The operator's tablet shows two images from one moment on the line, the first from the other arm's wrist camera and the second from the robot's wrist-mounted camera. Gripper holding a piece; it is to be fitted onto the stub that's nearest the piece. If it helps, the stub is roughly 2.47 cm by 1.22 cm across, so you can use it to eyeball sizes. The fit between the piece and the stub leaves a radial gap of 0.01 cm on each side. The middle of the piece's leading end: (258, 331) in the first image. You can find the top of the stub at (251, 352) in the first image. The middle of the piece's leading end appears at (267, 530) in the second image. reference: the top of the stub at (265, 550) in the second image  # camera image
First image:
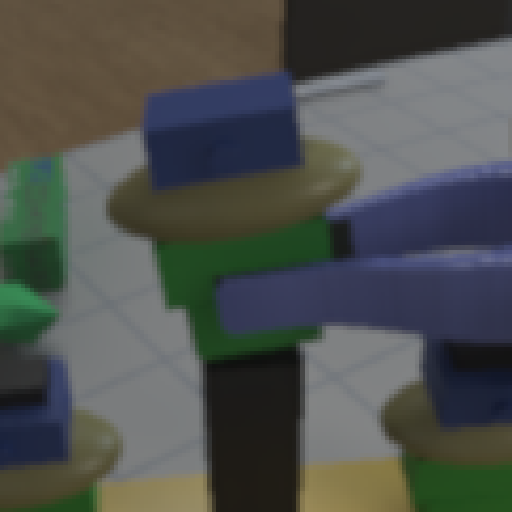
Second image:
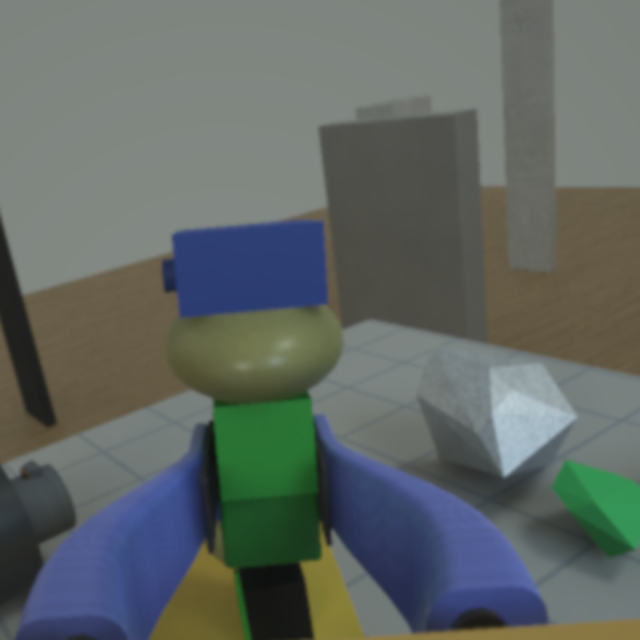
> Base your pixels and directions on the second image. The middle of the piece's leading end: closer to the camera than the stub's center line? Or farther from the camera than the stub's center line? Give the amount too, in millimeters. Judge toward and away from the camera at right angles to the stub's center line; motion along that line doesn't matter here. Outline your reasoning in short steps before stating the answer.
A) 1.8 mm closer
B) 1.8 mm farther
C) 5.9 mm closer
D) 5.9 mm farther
The second image: lower end at (267, 530), stub at (265, 550)
The first image: lower end at (258, 331), stub at (251, 352)
Let g be the gap along the axis, d the offset away from the second image's camera, and s the offset to the right in the second image
s ≈ 1.2 mm
In the second image it looks 3.6 mm out along the axis: 0.83 g + 0.55 d = 3.6
In the first image it looks 1.7 mm across the axis (right is positive): -1.0 d - 0.06 s = 1.7
Solving: g = 5.5 mm, d = -1.8 mm
So: A
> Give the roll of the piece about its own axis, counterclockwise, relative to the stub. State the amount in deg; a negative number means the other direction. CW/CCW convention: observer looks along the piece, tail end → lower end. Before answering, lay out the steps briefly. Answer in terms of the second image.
Across its lower end, its midline runs from (223, 534) to (312, 526)
Matched to the stub, that would run from (223, 535) to (311, 525)
So it's rolled about 2° clockwise
So: -2
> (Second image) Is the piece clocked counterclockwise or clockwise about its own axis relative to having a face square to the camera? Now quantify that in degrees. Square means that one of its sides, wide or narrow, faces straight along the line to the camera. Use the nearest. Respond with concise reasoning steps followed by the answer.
Across its lower end, its midline runs from (223, 534) to (312, 526)
Square to the camera, that would run from (223, 533) to (312, 527)
So it's rolled about 2° counterclockwise
So: 2° counterclockwise
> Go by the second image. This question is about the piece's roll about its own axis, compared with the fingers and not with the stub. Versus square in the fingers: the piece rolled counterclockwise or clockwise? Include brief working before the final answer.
Across its lower end, its midline runs from (223, 534) to (312, 526)
Square in the fingers, that would run from (223, 533) to (312, 527)
So it's rolled about 2° counterclockwise
So: Counterclockwise
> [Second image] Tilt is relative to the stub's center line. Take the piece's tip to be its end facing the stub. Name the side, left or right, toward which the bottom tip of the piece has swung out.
left
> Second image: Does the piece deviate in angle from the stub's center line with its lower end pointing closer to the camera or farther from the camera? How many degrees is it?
8° closer
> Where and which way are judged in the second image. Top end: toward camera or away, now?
away
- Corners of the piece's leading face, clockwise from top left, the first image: (196, 322), (316, 302), (324, 340), (196, 362)
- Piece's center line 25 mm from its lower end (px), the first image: (241, 239)
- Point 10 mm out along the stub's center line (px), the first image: (251, 319)
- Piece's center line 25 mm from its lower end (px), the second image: (257, 408)
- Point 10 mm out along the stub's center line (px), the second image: (257, 507)
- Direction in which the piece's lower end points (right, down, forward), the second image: [0.09, 0.97, 0.22]
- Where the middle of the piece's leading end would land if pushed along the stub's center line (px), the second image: (271, 554)
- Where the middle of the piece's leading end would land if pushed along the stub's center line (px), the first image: (258, 349)
